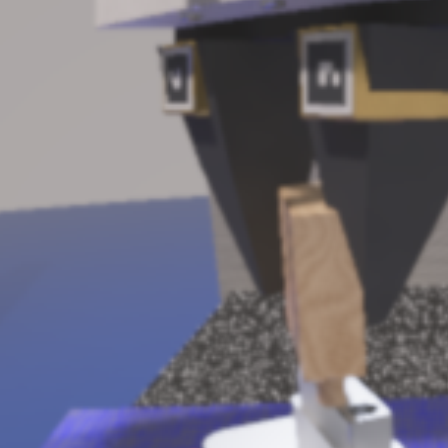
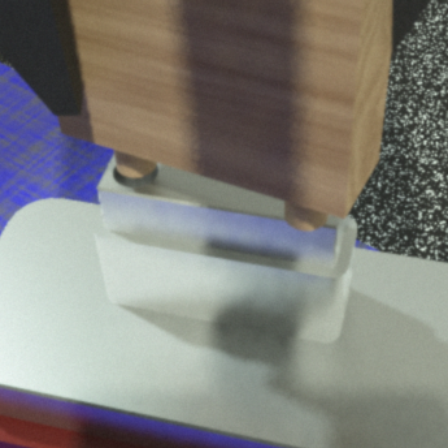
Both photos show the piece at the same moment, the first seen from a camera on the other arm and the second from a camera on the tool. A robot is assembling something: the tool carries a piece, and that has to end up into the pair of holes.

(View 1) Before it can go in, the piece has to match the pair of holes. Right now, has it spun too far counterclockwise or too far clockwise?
clockwise
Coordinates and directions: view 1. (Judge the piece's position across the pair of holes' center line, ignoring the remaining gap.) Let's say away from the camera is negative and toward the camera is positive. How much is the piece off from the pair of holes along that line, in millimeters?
+1.8 mm
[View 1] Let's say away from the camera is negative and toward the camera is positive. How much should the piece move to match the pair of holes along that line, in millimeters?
-1.8 mm
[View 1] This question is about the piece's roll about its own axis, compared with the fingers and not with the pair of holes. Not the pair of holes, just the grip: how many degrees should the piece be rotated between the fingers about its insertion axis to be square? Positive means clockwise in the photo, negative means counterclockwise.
-29°
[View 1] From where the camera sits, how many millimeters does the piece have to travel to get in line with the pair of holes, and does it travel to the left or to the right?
3.8 mm, to the right
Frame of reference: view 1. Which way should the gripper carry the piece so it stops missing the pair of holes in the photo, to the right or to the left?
It should carry it to the right.
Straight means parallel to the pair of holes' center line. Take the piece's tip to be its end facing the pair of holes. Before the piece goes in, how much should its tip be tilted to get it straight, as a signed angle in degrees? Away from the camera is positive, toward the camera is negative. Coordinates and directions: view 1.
+2°
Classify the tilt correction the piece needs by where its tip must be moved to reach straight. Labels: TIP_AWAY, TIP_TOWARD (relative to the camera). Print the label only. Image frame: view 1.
TIP_AWAY
